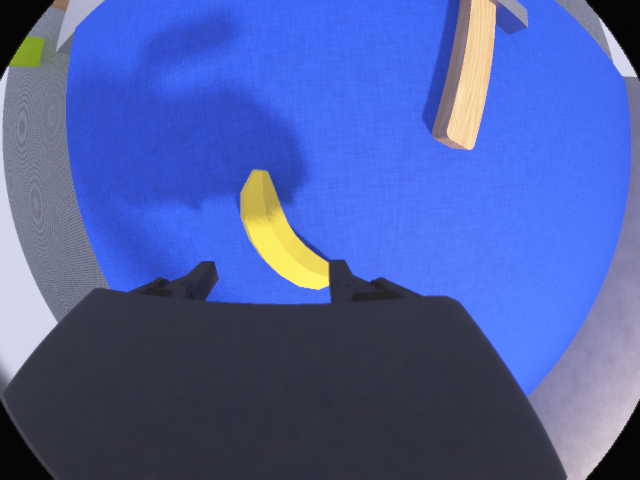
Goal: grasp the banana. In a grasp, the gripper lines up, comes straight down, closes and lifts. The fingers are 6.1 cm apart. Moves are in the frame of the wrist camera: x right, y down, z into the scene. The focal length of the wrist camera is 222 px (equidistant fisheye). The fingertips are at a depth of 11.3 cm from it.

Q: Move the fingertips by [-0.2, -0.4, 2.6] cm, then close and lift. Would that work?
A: No.

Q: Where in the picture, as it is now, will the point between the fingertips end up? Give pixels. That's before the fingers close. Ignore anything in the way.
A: [275, 259]

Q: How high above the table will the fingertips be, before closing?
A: 3.4 cm
